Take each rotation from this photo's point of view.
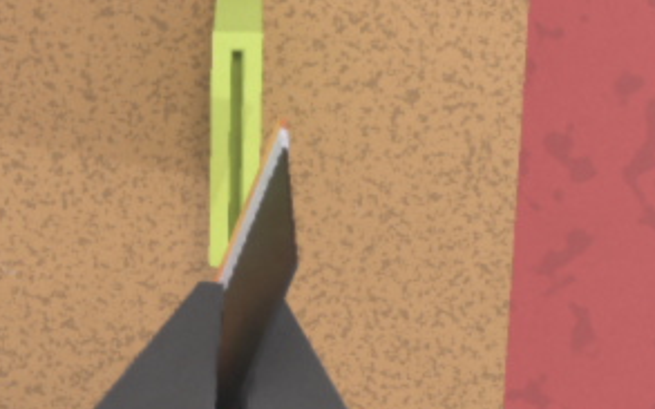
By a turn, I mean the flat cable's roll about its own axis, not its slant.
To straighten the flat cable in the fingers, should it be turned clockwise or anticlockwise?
anticlockwise
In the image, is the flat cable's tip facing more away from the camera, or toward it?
away
